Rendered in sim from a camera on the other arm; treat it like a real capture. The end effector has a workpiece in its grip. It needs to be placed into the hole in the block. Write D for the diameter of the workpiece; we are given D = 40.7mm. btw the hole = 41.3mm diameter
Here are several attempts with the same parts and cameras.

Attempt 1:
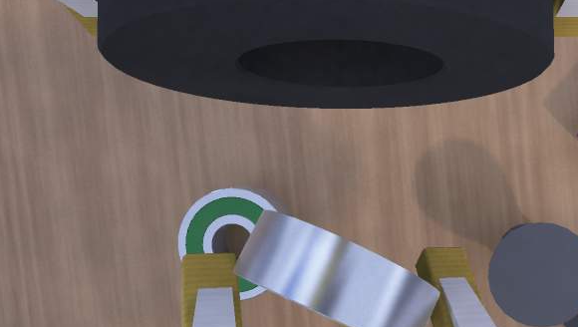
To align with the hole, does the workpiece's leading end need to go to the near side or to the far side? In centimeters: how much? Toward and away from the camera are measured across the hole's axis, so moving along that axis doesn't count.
Near side, 0.50 cm
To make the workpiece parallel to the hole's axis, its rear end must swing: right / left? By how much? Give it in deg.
Right, 26 degrees
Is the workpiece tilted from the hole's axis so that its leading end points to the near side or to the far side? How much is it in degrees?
Far side, 9 degrees
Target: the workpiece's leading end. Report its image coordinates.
(351, 253)
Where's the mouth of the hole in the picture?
(342, 69)
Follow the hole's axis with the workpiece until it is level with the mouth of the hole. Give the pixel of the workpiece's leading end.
(350, 74)
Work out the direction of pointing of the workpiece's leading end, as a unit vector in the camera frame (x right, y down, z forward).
[0.41, -0.88, 0.22]

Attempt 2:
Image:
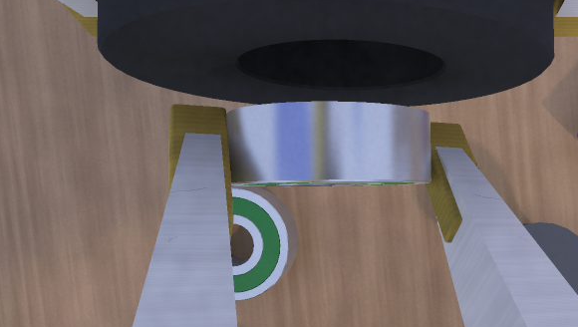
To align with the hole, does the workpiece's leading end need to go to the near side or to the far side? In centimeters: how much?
Far side, 0.02 cm
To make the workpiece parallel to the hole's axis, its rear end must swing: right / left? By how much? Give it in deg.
Left, 1 degree
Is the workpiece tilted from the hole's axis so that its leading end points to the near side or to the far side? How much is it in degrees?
Near side, 2 degrees
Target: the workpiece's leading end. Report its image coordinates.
(330, 116)
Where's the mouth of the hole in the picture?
(342, 69)
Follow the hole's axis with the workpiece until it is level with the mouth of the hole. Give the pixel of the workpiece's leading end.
(330, 68)
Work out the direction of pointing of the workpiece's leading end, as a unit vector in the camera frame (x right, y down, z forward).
[-0.01, -1.00, 0.02]

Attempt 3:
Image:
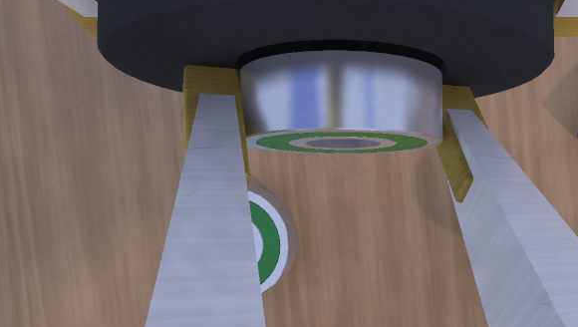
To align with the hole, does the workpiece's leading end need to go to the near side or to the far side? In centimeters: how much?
0.00 cm
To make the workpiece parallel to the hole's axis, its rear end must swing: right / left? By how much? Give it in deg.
0 degrees
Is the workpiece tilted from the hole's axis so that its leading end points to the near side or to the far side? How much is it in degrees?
0 degrees
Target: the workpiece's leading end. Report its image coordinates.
(342, 77)
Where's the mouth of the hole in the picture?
(342, 69)
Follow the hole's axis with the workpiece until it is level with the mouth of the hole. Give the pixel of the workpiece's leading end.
(342, 69)
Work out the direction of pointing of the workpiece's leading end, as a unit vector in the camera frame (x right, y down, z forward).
[-0.01, -1.00, 0.05]

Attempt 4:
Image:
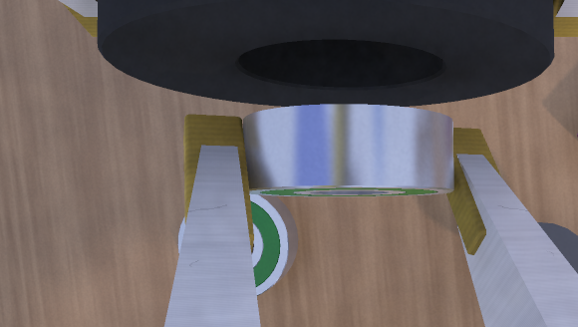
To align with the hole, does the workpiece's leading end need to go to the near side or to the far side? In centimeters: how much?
Far side, 0.47 cm
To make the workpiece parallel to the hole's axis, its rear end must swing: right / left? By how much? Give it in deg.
0 degrees
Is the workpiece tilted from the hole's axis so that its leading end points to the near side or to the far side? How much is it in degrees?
0 degrees
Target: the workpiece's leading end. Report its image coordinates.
(349, 123)
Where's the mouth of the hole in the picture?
(342, 69)
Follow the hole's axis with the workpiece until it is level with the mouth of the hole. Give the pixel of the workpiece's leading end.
(349, 63)
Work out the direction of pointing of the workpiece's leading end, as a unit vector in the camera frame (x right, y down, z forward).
[-0.01, -1.00, 0.05]

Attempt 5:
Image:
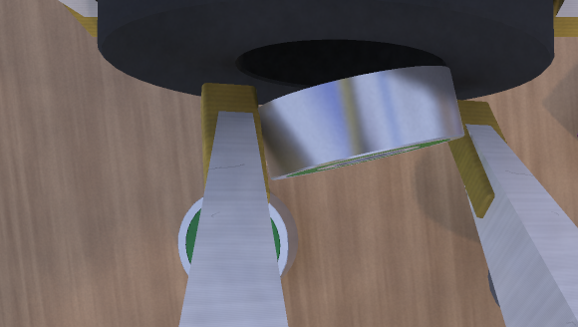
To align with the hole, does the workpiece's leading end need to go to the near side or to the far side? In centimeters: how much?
Near side, 0.06 cm
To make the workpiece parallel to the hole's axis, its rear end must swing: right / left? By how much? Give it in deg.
Left, 13 degrees
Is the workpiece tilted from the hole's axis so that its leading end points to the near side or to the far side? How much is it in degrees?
Near side, 3 degrees
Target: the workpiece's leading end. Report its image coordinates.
(353, 92)
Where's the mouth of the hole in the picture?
(342, 69)
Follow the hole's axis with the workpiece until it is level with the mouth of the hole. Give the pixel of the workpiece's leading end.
(353, 69)
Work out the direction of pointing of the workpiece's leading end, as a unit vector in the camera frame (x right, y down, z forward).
[-0.22, -0.97, -0.02]

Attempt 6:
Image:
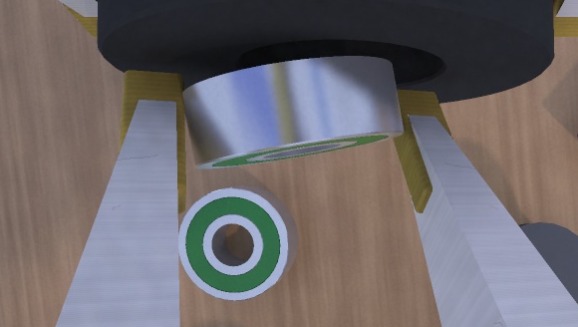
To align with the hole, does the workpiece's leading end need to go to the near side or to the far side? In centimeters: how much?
Far side, 0.40 cm
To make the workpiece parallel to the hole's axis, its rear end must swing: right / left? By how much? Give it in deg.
Left, 10 degrees
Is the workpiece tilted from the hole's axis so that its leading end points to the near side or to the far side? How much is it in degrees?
Near side, 3 degrees
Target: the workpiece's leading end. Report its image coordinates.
(290, 82)
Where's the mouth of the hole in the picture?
(342, 69)
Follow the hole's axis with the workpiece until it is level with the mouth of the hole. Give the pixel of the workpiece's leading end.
(290, 62)
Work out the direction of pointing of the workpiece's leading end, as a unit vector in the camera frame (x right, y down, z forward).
[-0.17, -0.98, -0.02]

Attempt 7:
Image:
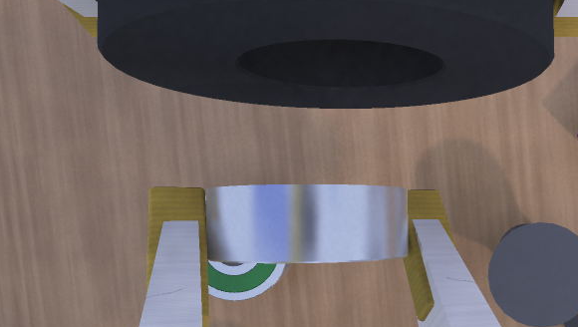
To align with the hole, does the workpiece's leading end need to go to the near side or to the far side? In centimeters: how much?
Near side, 0.31 cm
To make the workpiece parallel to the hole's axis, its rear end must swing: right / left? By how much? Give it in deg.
0 degrees
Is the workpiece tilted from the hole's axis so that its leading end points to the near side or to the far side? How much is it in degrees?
0 degrees
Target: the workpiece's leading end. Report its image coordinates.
(309, 190)
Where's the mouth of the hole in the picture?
(342, 69)
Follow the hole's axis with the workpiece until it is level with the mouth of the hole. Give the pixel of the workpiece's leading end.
(309, 71)
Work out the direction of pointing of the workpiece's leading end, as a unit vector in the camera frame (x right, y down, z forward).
[-0.01, -1.00, 0.05]

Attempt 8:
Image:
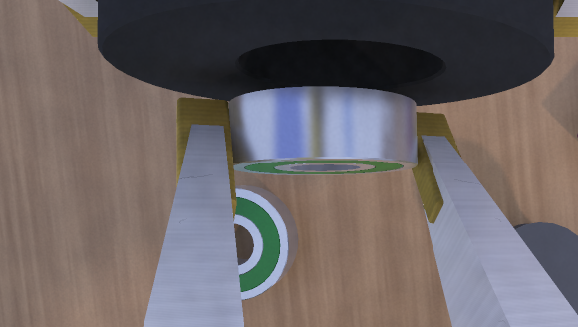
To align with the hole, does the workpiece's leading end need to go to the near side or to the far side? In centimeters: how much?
Near side, 1.15 cm
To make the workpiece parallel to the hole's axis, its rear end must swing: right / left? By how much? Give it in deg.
Left, 1 degree
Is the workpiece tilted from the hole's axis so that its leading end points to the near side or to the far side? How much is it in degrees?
0 degrees
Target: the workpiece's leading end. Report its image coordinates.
(324, 106)
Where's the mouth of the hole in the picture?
(342, 69)
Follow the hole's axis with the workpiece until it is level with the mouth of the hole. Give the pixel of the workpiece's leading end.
(324, 81)
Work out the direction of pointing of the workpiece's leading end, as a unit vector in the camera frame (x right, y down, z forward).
[-0.02, -1.00, 0.06]
